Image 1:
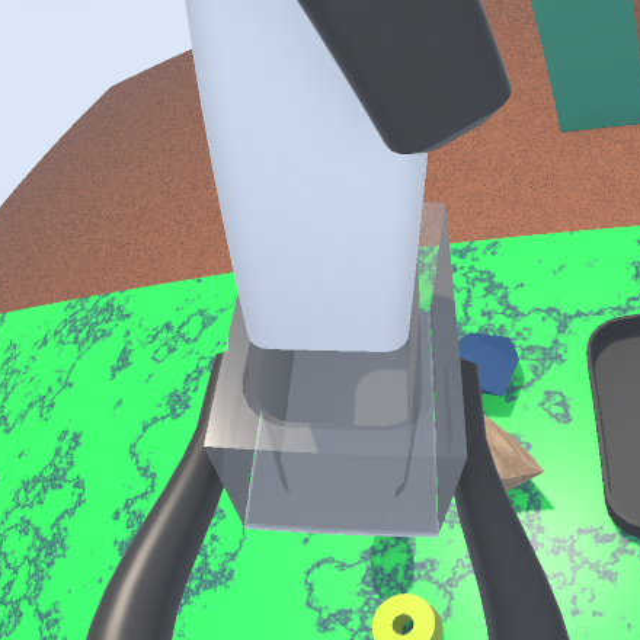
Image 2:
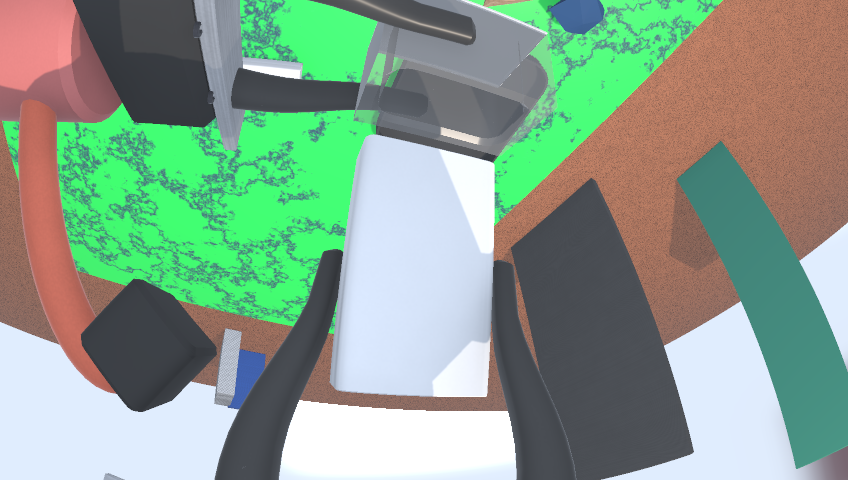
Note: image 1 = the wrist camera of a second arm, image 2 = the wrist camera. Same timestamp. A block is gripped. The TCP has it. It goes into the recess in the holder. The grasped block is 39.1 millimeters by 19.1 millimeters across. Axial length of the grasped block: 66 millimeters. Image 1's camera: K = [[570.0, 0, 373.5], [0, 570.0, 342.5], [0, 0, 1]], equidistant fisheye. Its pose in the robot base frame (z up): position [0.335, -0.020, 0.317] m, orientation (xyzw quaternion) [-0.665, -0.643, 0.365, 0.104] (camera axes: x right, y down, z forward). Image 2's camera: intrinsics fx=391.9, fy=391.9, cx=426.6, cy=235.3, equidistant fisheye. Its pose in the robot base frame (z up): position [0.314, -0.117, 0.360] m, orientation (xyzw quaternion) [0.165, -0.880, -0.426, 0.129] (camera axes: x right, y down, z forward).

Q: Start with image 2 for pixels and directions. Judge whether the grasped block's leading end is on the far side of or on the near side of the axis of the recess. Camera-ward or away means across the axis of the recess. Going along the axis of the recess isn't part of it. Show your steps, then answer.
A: Image 2: leading end at (424, 161), recess at (450, 111)
Image 1: leading end at (335, 238), recess at (344, 302)
Let g be the gap along the axis, d the offset away from image 2's camera, and s the offset to the right in image 2
s ≈ -7.0 mm
In image 2 it looks 15.4 mm out along the axis: 0.82 g + 0.58 d + 0.02 s = 15.4
In image 1 it looks -1.1 mm across the axis (right is positive): 0.97 d - 0.26 s = -1.1
Solving: g = 21.1 mm, d = -3.0 mm
Answer: Near side

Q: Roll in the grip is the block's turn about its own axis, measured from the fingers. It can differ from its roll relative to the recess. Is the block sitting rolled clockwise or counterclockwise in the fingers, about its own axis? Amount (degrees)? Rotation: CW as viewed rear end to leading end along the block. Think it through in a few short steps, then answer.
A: Across its leading end, its midline runs from (360, 148) to (483, 175)
Square in the fingers, that would run from (360, 158) to (490, 166)
So it's rolled about 20° clockwise
Answer: Clockwise, 20 degrees

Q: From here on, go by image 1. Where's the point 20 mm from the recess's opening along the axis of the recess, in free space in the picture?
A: (343, 211)

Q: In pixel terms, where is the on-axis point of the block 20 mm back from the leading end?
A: (332, 110)

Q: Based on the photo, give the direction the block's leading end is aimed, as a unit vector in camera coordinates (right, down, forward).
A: [-0.02, 0.62, 0.78]

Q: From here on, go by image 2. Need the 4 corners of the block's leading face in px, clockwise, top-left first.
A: (367, 132), (498, 163), (470, 186), (355, 162)

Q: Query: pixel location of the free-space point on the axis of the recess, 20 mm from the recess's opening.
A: (448, 164)

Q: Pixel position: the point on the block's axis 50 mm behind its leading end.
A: (411, 333)

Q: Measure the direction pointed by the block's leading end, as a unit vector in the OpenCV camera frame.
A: [0.07, -0.95, 0.29]

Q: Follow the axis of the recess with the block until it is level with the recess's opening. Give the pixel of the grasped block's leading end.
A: (429, 104)

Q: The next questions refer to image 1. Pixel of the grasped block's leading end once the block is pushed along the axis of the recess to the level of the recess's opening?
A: (339, 336)

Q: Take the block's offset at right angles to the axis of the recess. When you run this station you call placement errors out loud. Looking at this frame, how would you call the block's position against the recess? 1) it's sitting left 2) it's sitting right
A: 1
